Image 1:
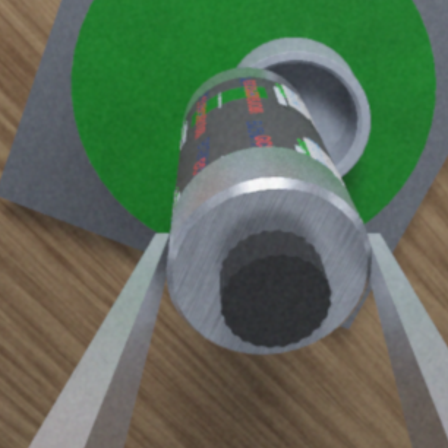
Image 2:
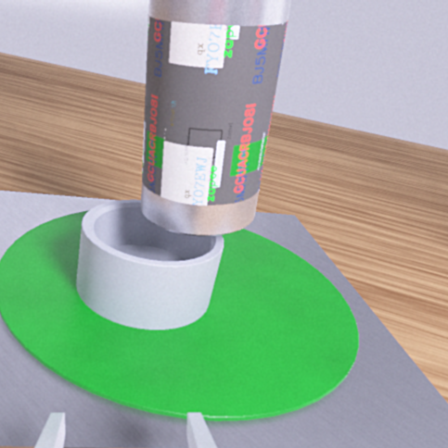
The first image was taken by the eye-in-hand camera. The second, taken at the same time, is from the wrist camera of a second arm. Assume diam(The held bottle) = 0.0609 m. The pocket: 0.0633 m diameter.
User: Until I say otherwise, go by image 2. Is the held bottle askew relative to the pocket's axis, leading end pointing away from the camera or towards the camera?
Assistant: Away

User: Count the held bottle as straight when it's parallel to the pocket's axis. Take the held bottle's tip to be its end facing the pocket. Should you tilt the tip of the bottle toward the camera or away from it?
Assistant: toward

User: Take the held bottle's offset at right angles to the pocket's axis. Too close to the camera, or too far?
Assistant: Too far.

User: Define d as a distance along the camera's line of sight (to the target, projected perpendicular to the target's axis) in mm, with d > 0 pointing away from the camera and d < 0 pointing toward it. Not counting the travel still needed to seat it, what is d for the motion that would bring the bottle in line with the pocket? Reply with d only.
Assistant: -13

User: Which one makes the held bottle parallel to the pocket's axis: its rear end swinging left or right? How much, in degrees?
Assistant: 6° right

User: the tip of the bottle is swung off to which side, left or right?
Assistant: right
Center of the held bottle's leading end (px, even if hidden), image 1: (245, 125)
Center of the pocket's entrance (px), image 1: (295, 124)
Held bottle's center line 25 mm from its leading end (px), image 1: (249, 146)
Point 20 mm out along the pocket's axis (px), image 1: (297, 138)
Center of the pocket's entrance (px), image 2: (153, 229)
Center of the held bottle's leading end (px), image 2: (196, 211)
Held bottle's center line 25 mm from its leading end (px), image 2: (201, 167)
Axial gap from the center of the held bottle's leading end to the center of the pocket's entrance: 0.9 cm
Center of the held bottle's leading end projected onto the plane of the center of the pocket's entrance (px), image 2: (193, 225)
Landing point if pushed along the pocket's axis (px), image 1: (246, 120)

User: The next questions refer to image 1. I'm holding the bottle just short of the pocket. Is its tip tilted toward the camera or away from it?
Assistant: Toward the camera.

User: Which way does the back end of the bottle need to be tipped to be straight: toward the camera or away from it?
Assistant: The back end needs to be tipped toward the camera.
